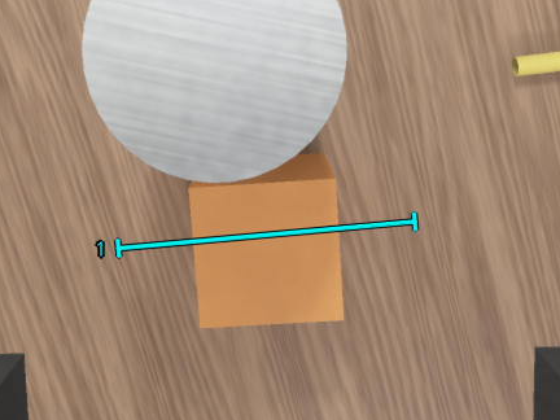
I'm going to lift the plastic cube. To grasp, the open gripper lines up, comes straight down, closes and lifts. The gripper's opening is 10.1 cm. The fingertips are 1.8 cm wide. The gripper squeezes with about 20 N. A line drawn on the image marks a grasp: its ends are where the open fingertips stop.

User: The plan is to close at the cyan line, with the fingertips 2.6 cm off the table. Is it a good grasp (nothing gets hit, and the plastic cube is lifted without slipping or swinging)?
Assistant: Yes
